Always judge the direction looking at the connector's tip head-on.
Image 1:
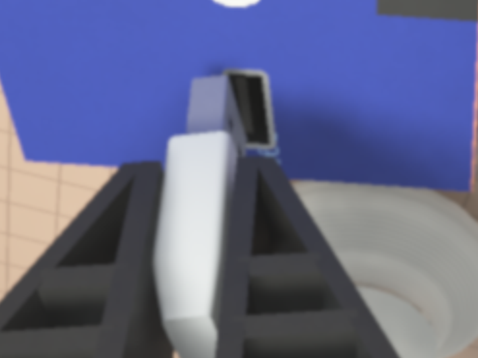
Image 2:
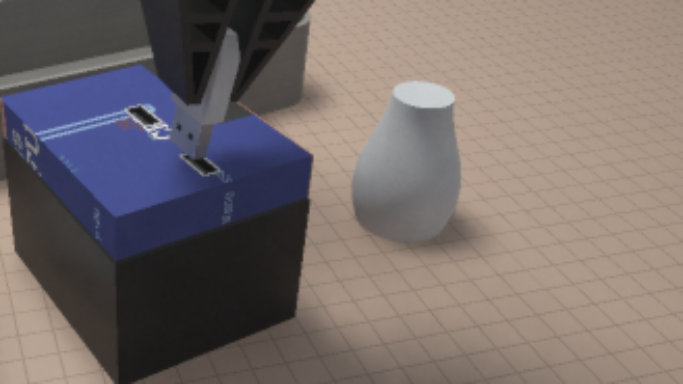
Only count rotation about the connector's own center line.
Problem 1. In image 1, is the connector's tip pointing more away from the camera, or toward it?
Away
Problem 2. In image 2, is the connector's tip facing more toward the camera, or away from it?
Away
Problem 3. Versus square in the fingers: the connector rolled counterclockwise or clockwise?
Clockwise
